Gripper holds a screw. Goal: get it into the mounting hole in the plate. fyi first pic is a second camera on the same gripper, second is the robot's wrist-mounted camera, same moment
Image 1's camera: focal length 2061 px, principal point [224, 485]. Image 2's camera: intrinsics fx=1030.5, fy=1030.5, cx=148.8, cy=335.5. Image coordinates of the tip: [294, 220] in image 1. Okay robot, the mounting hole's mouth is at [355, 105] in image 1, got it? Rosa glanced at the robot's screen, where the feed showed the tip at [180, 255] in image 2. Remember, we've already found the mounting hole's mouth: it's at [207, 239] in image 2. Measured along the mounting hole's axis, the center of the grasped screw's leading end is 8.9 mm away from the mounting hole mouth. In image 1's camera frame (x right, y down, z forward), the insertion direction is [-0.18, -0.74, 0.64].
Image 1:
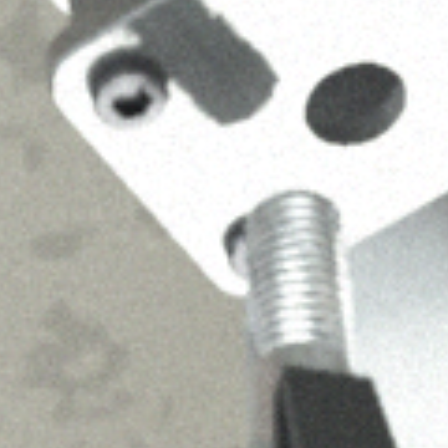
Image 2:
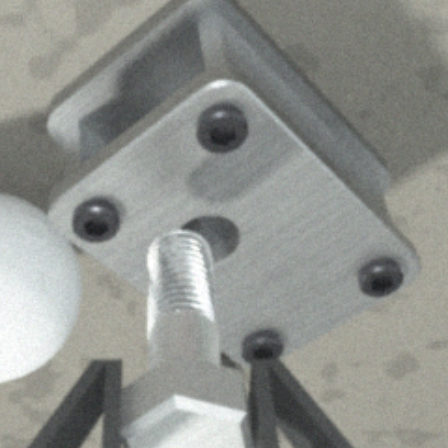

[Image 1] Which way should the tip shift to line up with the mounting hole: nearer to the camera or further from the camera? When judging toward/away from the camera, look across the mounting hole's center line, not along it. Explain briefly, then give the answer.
Image 1: tip at [294, 220], mounting hole at [355, 105]
Image 2: tip at [180, 255], mounting hole at [207, 239]
Let g be the gap along the axis, d the offset away from image 1's camera, and s the offset to the right in image 1
s ≈ -7.4 mm
In image 1 it looks 6.7 mm out along the axis: 0.66 g + 0.75 d + 0.03 s = 6.7
In image 2 it looks -3.6 mm across the axis (right is positive): -0.95 d + 0.31 s = -3.6
Solving: g = 8.9 mm, d = 1.4 mm
Final answer: nearer
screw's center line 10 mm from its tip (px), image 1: [297, 314]
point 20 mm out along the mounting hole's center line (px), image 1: [416, 274]
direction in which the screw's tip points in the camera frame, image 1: [0.00, -0.78, 0.63]
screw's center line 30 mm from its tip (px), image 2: [187, 422]
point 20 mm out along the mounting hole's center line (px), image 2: [225, 353]
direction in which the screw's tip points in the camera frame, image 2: [0.00, -0.62, 0.78]
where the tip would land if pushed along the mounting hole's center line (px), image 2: [174, 207]
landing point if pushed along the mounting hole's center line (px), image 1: [272, 148]
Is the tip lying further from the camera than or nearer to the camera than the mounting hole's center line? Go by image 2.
nearer
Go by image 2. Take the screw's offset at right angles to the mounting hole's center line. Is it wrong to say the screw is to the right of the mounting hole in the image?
Yes
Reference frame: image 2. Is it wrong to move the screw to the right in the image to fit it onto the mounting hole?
No
